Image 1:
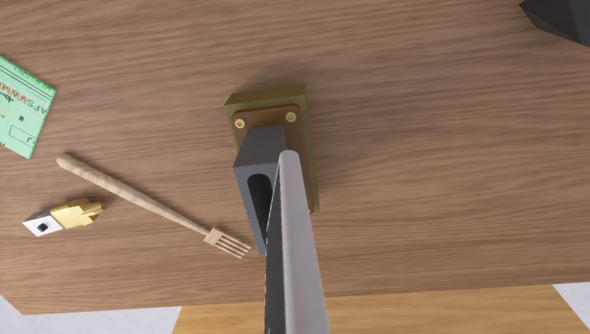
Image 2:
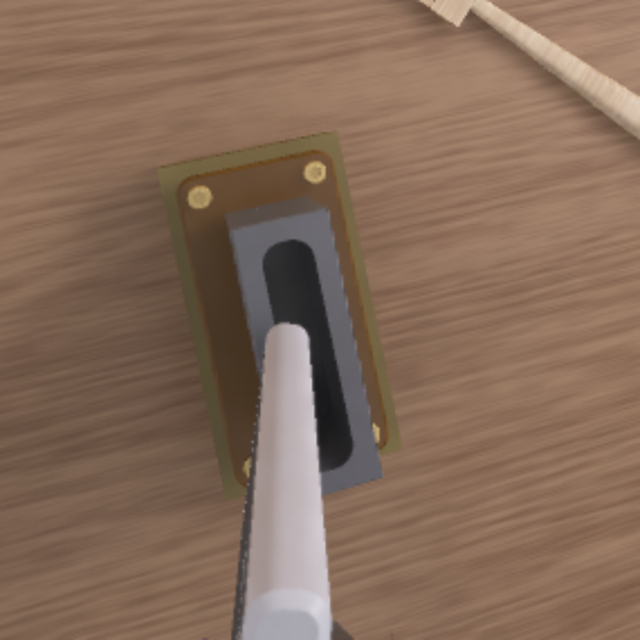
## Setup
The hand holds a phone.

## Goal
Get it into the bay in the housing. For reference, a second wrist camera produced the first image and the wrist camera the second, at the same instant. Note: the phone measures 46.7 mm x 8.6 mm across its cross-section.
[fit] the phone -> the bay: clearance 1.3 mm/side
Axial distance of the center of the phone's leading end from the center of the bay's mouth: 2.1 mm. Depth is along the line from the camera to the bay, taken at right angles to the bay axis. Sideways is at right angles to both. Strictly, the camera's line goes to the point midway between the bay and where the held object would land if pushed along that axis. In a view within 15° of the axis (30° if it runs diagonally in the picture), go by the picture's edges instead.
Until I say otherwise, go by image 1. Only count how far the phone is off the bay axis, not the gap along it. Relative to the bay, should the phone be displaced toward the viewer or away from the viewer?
Away from the viewer
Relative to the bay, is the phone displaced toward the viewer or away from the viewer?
Toward the viewer
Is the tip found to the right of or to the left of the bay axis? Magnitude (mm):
5.7 mm right
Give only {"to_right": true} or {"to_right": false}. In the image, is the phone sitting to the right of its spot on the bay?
{"to_right": true}
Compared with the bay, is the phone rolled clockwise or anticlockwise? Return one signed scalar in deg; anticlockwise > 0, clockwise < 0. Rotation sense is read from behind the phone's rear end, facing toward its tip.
-19
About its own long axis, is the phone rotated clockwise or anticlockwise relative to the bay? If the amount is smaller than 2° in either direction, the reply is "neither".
clockwise
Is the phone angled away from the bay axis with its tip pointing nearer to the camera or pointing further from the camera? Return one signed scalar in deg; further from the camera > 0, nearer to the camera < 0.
+4
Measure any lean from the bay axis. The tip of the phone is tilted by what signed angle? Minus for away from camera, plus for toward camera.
-4°
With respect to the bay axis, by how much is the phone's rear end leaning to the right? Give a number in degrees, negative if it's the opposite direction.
+5
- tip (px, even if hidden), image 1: x=281, y=193
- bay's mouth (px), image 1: x=267, y=214
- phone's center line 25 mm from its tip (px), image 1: x=283, y=228
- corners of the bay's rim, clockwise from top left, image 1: x=245, y=175, x=268, y=172, x=285, y=247, x=265, y=249
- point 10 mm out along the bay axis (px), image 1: x=264, y=228
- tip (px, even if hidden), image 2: x=275, y=434
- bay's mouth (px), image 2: x=308, y=355
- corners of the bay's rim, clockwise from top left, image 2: x=258, y=247, x=310, y=235, x=357, y=462, x=305, y=477
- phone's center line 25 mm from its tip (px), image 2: x=273, y=488
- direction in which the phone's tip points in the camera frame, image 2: [-0.13, -0.03, 0.99]
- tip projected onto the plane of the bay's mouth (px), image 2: x=274, y=431
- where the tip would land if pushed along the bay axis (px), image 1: x=282, y=191
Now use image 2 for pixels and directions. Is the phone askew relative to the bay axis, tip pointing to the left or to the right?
right
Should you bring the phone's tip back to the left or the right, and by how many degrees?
The left, 6°
